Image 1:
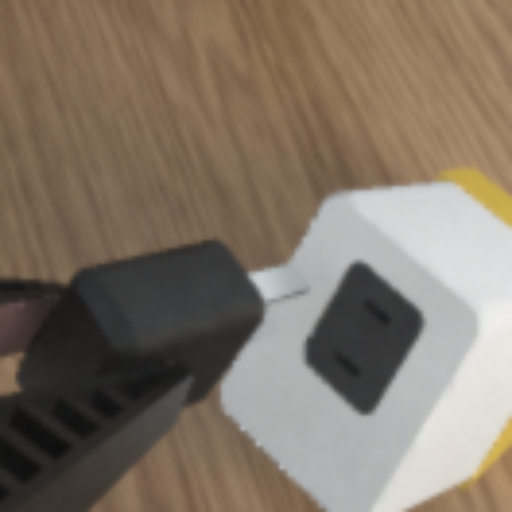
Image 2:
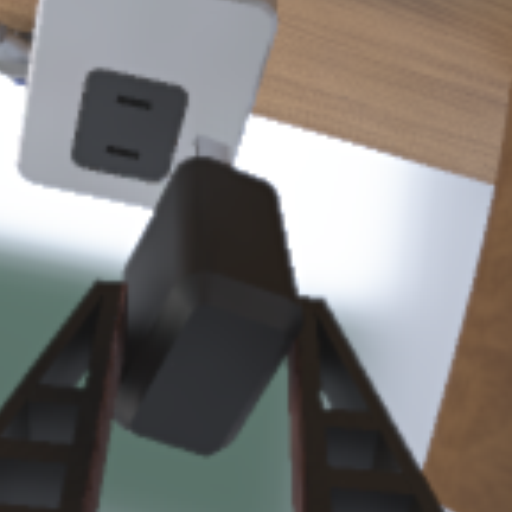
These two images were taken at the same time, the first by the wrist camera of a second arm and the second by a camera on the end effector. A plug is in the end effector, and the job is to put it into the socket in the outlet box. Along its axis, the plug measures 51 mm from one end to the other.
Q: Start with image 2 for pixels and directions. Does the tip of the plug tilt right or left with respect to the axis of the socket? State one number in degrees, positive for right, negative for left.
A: -4
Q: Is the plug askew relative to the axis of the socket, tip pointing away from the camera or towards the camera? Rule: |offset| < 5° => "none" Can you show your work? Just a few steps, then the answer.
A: If it were straight, the plug would be seen about 41° from end-on
It's seen about 34° from end-on
Its rear end leans 41 - 34 = 7° towards the camera, so its tip points away from the camera
Answer: away
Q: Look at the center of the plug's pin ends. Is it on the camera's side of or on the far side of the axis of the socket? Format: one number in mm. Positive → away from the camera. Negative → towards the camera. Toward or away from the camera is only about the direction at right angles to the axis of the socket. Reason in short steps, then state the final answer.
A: Image 2: tip at (197, 168), socket at (128, 128)
Image 1: tip at (286, 298), socket at (361, 338)
Let g be the gap along the axis, d the offset away from image 2's camera, and s the offset to the right in image 2
s ≈ 14.4 mm
In image 2 it looks 4.6 mm out along the axis: 0.63 g + 0.78 d - 0.05 s = 4.6
In image 1 it looks 11.9 mm out along the axis: 0.58 g - 0.59 d + 0.56 s = 11.9
Solving: g = 7.4 mm, d = 0.8 mm
Answer: 0.8
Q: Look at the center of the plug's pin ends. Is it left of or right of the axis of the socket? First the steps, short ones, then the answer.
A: Tip at (197, 168), socket at (128, 128)
Gap along the axis ≈ 7.5 mm
Pushed straight in, it lands at (200, 142)
Its miss has a component of 73.0 px right
Scale that way ≈ 5.06 px/mm
Offset = 73.0 / 5.06 = 14.4 mm
Answer: right
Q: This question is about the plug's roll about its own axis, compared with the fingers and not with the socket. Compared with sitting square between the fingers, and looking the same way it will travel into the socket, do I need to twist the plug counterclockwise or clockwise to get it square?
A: counterclockwise
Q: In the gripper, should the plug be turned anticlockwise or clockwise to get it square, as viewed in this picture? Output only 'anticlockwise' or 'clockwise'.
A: anticlockwise
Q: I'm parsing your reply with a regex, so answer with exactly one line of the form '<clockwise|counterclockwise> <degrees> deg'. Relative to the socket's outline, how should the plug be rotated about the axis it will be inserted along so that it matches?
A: counterclockwise 11 deg
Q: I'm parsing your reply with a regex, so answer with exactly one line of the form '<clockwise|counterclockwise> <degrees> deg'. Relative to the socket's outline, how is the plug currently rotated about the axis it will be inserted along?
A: clockwise 11 deg
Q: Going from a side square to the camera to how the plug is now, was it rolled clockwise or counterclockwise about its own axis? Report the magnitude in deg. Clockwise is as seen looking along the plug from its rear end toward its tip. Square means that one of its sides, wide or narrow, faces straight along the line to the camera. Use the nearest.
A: clockwise, 26°
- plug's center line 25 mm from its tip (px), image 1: (186, 327)
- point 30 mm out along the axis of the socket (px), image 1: (262, 365)
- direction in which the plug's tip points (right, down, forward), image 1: [0.55, -0.07, 0.83]
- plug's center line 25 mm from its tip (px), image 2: (200, 255)
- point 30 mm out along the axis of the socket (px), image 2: (103, 240)
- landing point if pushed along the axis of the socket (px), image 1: (310, 293)
